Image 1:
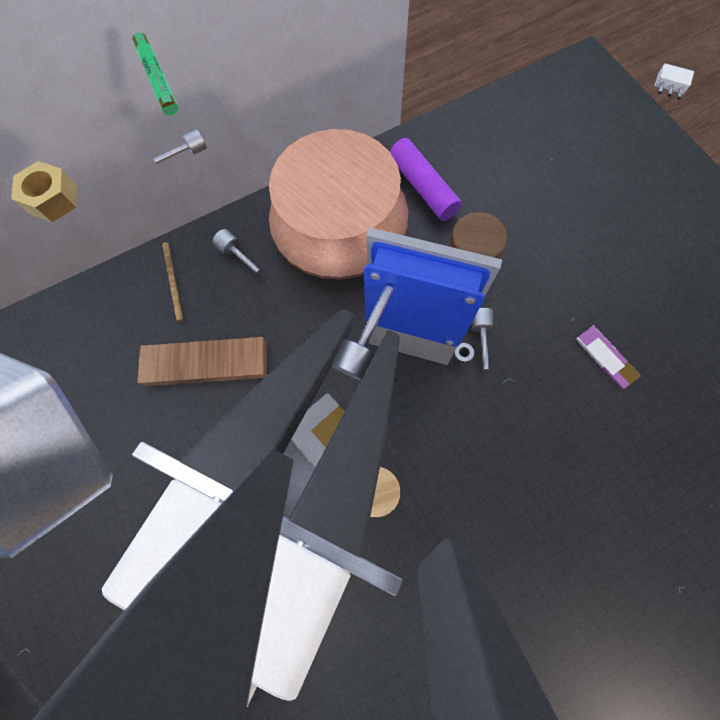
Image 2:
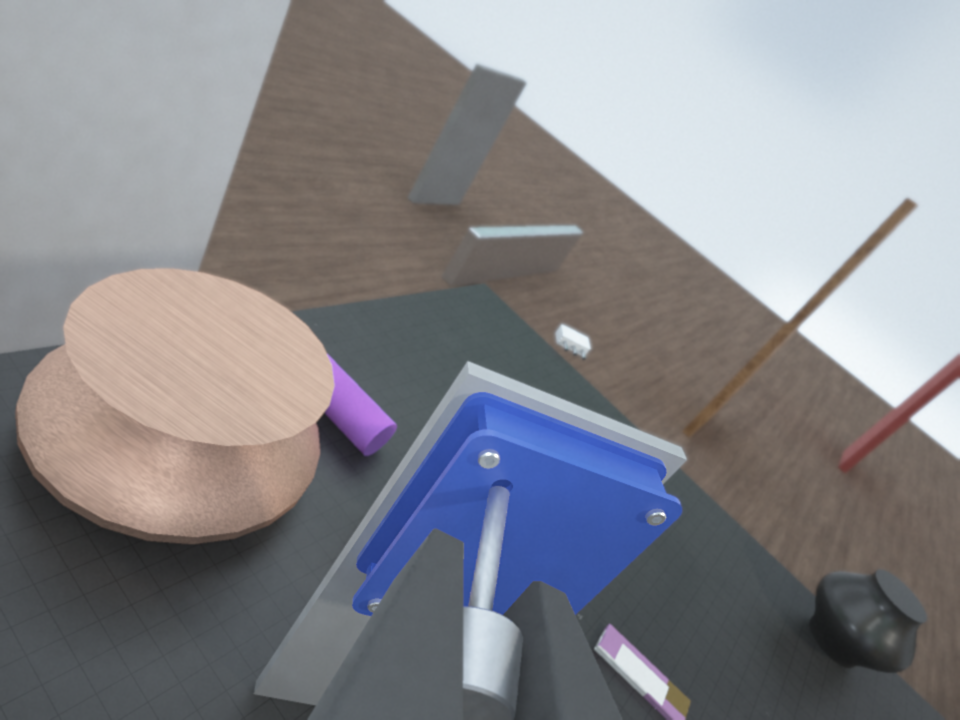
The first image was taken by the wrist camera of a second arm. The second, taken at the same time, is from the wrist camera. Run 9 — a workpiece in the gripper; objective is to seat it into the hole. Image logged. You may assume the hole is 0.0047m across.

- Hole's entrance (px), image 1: (390, 285)
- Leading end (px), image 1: (389, 287)
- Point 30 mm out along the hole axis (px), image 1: (371, 345)
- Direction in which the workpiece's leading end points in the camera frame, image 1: [0.44, -0.89, 0.12]
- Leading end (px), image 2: (499, 493)
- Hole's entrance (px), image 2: (501, 487)
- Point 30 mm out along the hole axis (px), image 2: (518, 618)
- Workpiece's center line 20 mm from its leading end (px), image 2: (485, 576)
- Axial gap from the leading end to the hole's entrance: 0.6 mm
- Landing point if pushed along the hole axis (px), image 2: (498, 490)
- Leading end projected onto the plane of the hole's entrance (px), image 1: (390, 286)
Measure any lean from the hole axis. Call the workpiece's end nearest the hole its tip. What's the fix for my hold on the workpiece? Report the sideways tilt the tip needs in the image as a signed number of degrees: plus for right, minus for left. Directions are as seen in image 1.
-9°
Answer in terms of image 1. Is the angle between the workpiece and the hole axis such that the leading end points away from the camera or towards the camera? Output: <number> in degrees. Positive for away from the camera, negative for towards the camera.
-9
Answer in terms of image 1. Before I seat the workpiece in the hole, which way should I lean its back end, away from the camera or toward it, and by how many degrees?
Toward the camera, by 9 degrees.
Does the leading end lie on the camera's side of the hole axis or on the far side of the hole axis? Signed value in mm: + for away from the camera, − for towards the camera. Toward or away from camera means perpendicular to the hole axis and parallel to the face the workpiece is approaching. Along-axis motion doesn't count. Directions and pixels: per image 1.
1.2
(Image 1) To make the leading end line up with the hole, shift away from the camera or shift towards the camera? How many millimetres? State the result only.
Towards, 1.2 mm
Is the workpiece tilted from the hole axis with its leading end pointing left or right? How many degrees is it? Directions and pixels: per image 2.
Right, 13 degrees
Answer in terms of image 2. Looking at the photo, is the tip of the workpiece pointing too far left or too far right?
It's pointing too far right.
